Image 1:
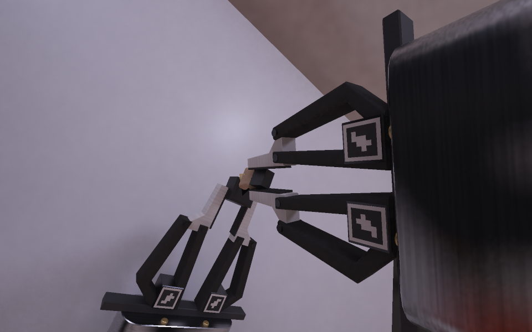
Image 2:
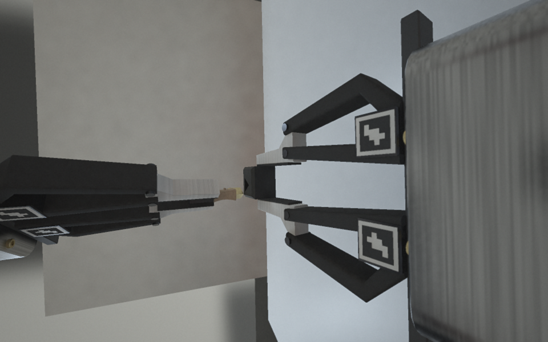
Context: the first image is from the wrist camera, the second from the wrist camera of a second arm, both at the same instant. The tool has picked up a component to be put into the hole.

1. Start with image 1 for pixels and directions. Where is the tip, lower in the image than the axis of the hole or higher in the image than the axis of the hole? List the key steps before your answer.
Tip at x=242, y=178, hole at x=244, y=189
Gap along the axis ≈ 1.3 mm
Pushed straight in, it lands at x=241, y=178
Its miss has a component of 10.5 px toward the top of the picture
Scale that way ≈ 1.18 px/mm
Offset = 10.5 / 1.18 = 8.9 mm
Answer: Higher
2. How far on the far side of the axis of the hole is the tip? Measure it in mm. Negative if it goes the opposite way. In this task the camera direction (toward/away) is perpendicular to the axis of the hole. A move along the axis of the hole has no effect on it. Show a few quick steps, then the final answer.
Image 1: tip at x=242, y=178, hole at x=244, y=189
Image 2: tip at x=241, y=193, hole at x=246, y=184
Let g be the gap along the axis, d the offset away from image 1's camera, and s the offset downward in image 1
s ≈ -8.9 mm
In image 1 it looks -3.1 mm out along the axis: 0.49 g + 0.87 d + 0.04 s = -3.1
In image 2 it looks 3.7 mm out along the axis: 0.95 g + 0.09 d - 0.31 s = 3.7
Solving: g = 1.4 mm, d = -3.9 mm
Answer: -3.9
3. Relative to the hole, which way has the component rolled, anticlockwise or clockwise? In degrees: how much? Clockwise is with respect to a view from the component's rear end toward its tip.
1° clockwise
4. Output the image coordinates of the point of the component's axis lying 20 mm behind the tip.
x=254, y=178
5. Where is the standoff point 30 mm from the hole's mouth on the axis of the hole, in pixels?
x=264, y=191
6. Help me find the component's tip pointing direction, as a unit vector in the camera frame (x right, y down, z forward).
[-0.57, 0.04, 0.82]
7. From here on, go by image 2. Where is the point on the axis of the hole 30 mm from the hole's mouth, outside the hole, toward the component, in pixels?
x=203, y=187
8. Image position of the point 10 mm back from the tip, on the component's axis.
x=228, y=194
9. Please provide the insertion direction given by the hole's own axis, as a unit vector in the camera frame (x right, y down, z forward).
[0.90, -0.02, 0.44]
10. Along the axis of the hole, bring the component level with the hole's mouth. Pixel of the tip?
x=243, y=193
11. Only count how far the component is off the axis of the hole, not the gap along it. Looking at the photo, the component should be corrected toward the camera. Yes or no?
Yes
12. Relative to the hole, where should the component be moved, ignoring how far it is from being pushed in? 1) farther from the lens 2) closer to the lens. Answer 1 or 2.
2
